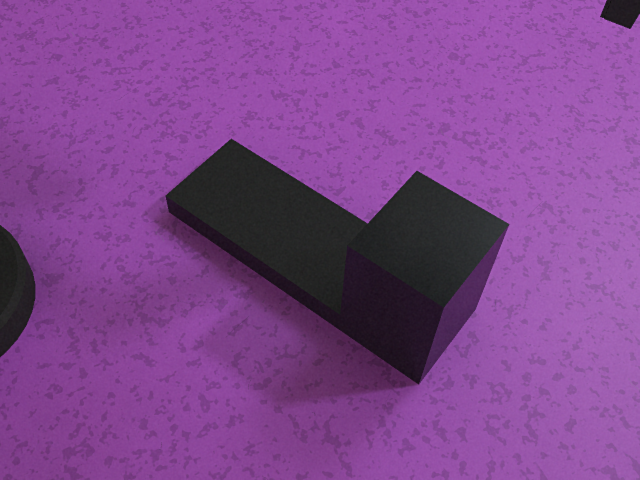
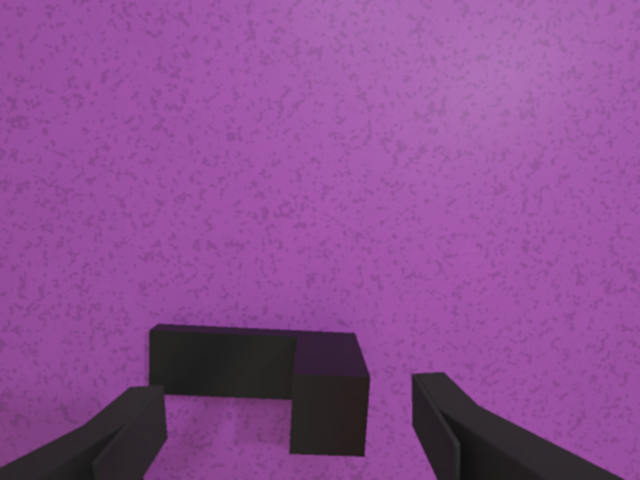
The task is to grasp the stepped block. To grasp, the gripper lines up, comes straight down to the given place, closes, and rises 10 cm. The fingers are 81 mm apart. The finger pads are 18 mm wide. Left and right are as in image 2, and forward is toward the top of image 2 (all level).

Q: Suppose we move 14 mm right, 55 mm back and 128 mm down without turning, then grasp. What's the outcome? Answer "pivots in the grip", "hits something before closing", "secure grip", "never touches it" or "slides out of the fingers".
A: secure grip

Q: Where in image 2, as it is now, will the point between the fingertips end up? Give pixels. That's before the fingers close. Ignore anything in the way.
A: (321, 372)
